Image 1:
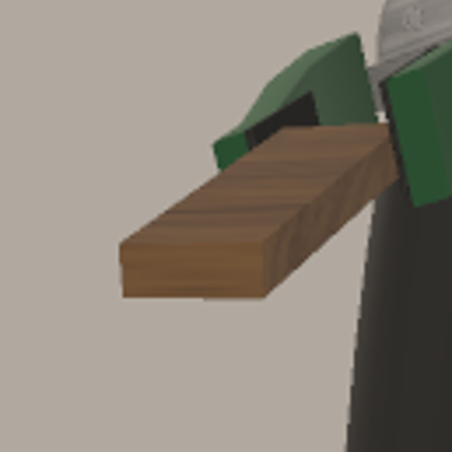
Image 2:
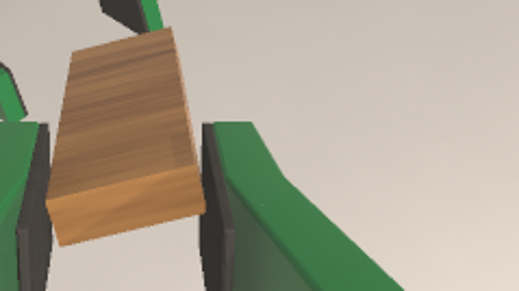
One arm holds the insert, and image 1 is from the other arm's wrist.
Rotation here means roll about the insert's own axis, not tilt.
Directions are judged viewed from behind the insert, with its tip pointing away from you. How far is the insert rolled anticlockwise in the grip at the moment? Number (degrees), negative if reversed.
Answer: 15
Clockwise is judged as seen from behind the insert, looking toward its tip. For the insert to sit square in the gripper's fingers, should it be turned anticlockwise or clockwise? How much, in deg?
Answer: clockwise, 15 degrees
